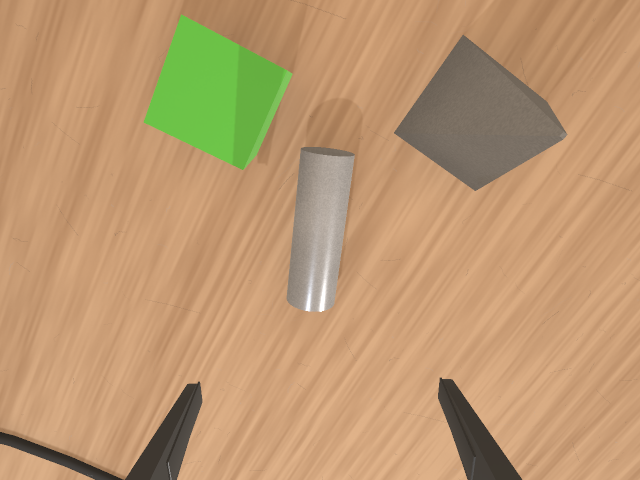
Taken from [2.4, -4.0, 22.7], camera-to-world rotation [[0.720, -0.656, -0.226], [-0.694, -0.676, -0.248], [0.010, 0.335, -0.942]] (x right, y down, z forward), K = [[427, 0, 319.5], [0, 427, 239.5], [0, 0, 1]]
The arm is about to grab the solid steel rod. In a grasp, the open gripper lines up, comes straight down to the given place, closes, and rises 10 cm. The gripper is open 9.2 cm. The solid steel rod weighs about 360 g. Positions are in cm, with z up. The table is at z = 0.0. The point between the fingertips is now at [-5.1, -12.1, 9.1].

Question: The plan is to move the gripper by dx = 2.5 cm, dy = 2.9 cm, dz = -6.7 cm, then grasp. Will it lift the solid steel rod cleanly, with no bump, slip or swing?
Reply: No
